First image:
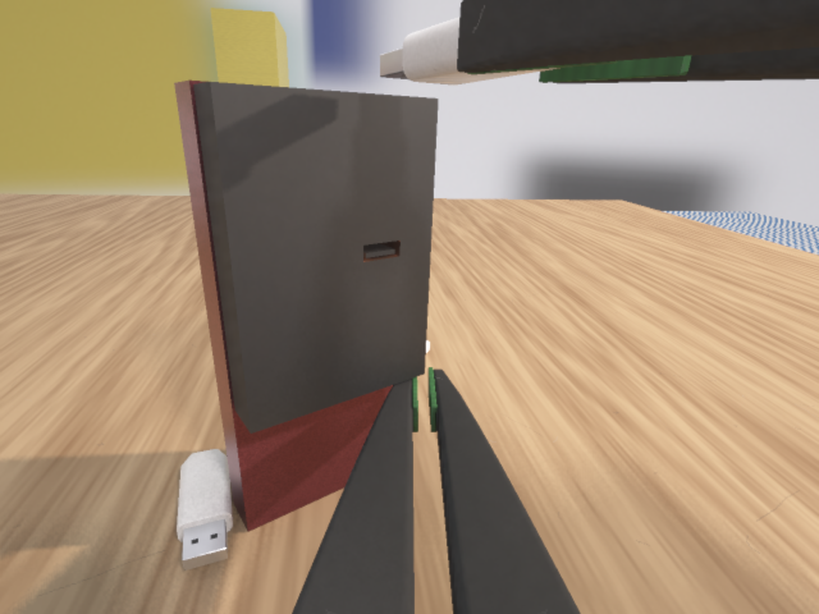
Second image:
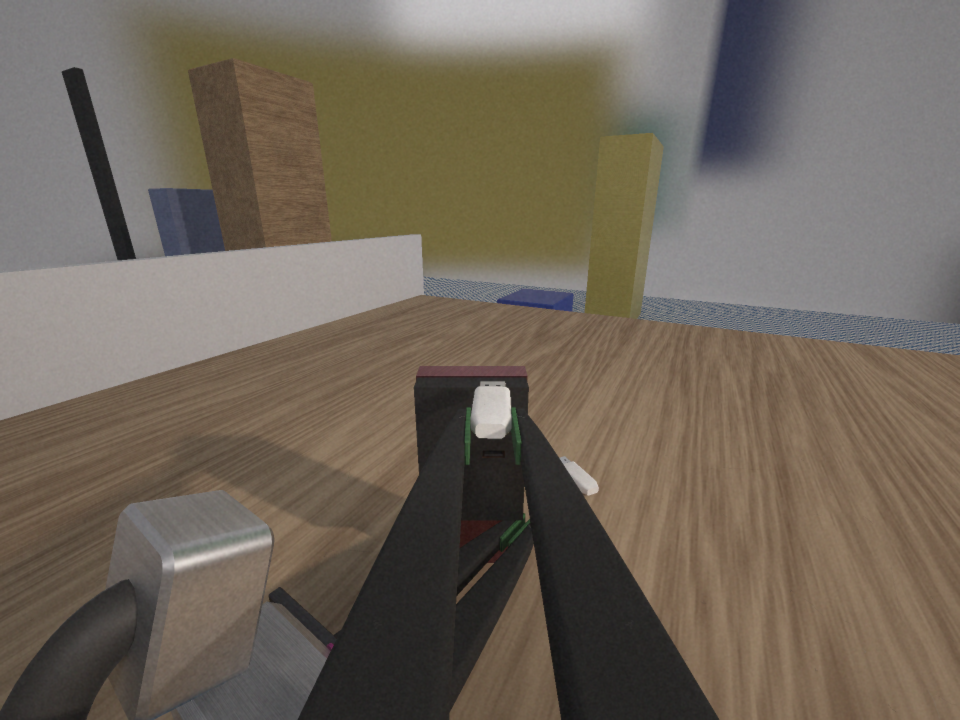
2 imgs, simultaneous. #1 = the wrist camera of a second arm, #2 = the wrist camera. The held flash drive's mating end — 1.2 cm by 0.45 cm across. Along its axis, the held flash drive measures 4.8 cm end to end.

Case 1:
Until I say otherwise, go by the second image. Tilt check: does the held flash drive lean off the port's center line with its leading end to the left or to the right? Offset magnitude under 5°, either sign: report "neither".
neither
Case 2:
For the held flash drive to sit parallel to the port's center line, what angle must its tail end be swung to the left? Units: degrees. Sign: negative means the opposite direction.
-2
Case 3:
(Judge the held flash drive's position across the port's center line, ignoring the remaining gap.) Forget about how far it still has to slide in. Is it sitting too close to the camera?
Yes
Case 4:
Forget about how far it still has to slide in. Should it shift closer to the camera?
No
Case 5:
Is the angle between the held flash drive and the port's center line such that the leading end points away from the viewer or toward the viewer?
away
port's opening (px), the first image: [382, 251]
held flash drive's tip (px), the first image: [402, 68]
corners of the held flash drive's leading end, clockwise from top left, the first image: [379, 54], [423, 59], [423, 81], [379, 77]
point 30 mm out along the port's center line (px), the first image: [452, 279]
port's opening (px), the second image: [493, 454]
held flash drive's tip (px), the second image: [492, 385]
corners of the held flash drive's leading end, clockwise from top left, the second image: [480, 381], [505, 381], [505, 390], [480, 389]
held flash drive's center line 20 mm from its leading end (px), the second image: [491, 401]
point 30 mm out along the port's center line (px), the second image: [495, 489]
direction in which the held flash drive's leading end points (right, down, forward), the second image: [0.05, -0.29, 0.95]
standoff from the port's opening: 9 mm
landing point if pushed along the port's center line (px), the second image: [492, 378]
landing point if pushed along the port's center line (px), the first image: [379, 70]
